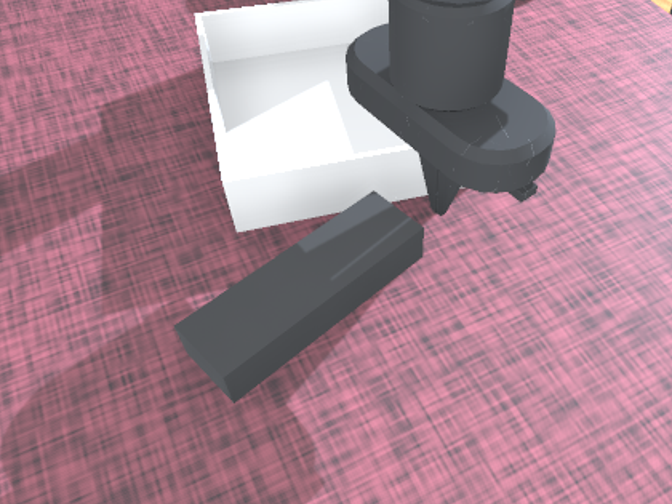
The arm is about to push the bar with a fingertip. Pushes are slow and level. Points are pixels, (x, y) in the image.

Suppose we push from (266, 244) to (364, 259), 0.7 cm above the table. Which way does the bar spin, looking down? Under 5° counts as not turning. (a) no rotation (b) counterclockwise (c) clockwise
c
